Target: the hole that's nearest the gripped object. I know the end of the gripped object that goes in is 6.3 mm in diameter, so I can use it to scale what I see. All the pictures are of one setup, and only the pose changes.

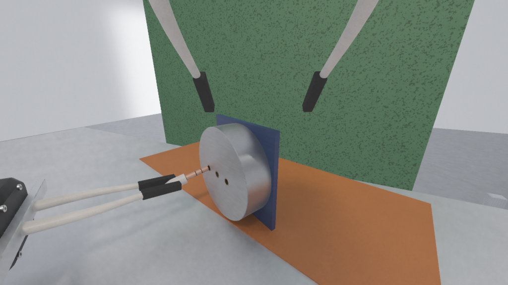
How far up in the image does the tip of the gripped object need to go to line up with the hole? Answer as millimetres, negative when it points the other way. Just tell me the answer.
0
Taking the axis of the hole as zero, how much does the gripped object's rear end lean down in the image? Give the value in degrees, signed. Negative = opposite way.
8
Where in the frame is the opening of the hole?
(209, 167)
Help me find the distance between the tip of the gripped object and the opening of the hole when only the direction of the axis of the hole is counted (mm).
1

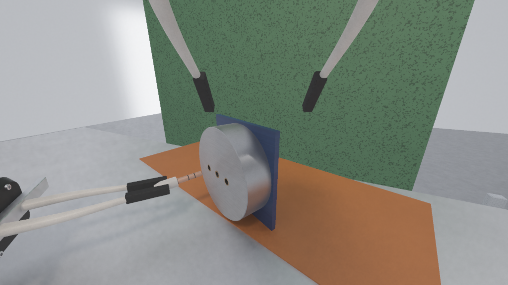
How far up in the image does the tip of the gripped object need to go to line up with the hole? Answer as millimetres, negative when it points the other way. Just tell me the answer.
3
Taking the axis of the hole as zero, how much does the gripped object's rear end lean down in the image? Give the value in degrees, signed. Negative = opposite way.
1
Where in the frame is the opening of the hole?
(209, 167)
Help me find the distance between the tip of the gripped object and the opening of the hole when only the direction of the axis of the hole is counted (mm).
12

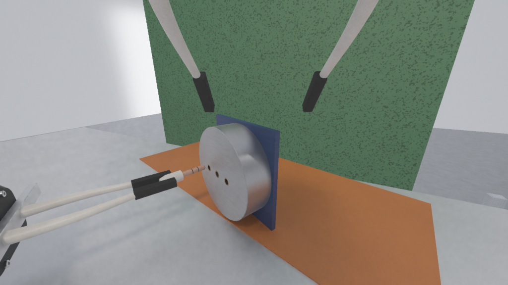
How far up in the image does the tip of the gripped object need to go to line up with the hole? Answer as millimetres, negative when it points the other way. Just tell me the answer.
-3
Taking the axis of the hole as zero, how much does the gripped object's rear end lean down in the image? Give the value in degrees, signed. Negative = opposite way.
3
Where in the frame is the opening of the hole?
(209, 167)
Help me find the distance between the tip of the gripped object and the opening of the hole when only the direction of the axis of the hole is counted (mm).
6

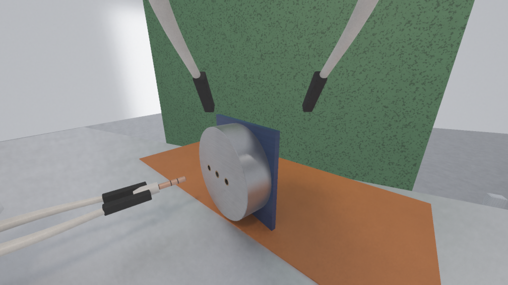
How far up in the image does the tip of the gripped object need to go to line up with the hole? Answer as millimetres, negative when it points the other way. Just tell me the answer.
4
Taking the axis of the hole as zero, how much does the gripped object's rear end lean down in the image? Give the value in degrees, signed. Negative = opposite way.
0
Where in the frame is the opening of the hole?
(209, 167)
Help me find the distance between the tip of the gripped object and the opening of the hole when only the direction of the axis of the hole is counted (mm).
31

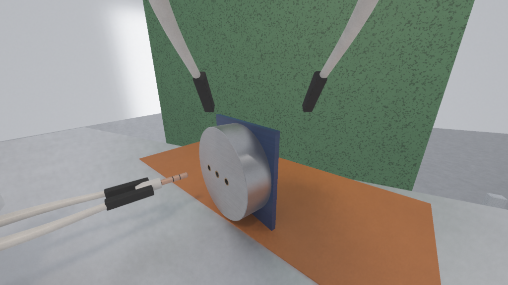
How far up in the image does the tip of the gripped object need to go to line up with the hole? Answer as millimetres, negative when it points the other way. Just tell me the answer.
0
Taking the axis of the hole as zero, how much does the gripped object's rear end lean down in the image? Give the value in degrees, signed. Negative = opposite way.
0
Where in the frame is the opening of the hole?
(209, 167)
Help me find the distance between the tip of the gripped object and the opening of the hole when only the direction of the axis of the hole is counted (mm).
28

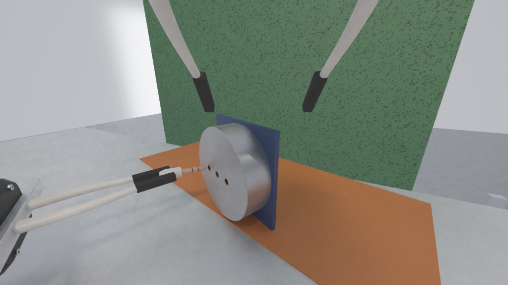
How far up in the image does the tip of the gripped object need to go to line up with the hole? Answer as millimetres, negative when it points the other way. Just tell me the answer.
-2
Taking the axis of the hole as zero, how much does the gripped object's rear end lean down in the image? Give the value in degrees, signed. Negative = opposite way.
-7
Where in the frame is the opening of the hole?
(209, 167)
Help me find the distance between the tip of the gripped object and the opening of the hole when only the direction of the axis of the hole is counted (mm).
4

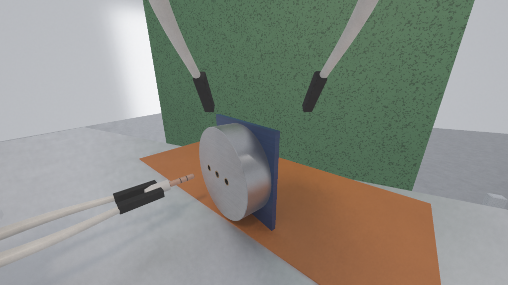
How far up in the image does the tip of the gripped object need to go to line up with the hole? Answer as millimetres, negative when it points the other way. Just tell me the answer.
4
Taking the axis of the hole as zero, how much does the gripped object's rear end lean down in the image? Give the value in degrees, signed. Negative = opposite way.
2
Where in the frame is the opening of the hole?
(209, 167)
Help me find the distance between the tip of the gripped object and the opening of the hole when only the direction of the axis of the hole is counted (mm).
21
